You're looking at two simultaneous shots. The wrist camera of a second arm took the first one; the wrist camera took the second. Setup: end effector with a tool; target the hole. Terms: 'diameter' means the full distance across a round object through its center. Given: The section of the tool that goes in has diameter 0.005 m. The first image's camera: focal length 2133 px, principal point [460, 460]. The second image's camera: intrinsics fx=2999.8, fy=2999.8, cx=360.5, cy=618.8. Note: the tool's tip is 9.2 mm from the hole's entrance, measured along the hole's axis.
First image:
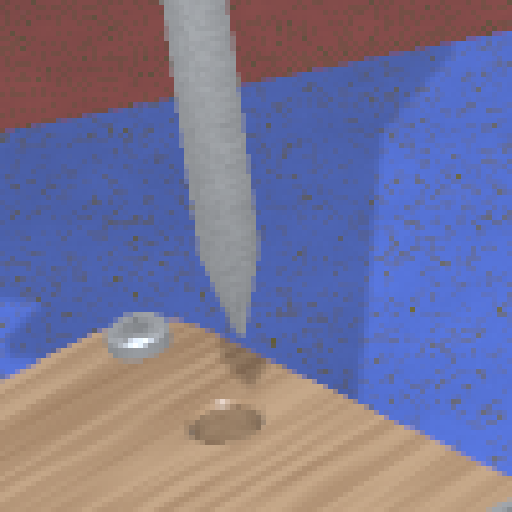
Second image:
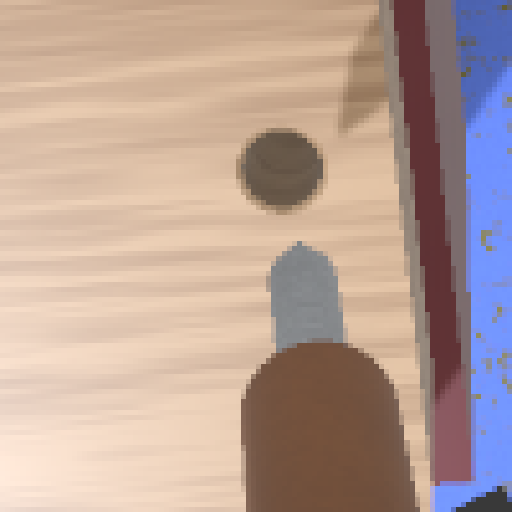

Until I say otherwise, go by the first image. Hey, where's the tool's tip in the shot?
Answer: [240, 334]
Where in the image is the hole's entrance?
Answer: [225, 421]
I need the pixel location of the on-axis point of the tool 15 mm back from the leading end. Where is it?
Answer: [217, 167]
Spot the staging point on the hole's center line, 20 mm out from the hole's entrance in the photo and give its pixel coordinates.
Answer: [184, 218]
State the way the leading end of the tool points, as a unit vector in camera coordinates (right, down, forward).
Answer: [0.07, 0.87, 0.48]
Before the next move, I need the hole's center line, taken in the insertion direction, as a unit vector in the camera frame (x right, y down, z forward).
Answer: [0.11, 0.82, 0.56]
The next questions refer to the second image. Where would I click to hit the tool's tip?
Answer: [298, 246]
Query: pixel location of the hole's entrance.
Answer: [282, 170]
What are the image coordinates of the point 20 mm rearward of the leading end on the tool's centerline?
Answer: [310, 340]
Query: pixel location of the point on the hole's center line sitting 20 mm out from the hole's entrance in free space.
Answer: [269, 268]
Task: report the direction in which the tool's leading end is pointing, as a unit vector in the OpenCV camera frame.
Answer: [-0.06, -0.45, 0.89]
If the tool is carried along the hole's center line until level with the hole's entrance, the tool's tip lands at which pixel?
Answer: [303, 202]
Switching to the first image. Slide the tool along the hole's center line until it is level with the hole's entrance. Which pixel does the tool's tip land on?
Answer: [258, 424]
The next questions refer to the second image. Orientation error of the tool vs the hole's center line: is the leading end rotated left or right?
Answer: left
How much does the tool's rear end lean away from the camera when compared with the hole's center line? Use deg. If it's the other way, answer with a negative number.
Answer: -3
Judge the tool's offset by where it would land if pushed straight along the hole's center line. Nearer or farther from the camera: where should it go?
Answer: nearer
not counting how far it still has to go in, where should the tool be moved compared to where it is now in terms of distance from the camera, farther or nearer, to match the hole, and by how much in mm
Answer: nearer, 2 mm
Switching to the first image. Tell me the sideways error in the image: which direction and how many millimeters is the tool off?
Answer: Right, 3 mm
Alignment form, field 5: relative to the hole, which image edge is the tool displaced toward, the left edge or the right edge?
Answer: Right edge
